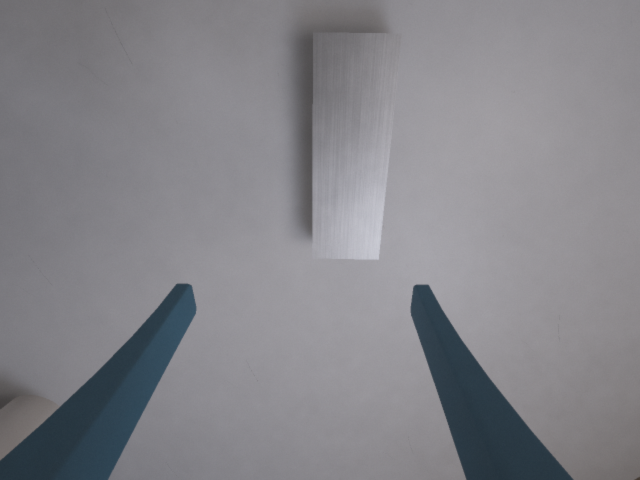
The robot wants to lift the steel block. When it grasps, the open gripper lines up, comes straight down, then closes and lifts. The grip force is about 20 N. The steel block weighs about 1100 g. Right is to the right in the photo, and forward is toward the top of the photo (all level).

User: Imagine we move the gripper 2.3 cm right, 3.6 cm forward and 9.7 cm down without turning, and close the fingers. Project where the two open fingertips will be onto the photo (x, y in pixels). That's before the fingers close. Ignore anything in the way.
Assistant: (278, 156) and (420, 155)

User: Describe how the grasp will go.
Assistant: It's held firmly, and lifts cleanly.

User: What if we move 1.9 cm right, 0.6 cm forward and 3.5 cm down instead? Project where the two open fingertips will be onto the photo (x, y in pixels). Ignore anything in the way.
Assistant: (256, 245) and (436, 245)

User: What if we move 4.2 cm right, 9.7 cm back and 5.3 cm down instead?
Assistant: (308, 369) and (438, 370)

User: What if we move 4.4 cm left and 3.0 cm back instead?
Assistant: (107, 352) and (303, 353)

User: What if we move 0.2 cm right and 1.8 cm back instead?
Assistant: (206, 332) and (412, 334)

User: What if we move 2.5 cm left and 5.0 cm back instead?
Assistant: (158, 384) and (344, 386)

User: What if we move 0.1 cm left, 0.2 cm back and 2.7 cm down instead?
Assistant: (213, 268) and (396, 268)

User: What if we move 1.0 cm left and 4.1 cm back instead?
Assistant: (187, 371) and (377, 373)

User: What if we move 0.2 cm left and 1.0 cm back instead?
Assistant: (194, 316) and (404, 318)
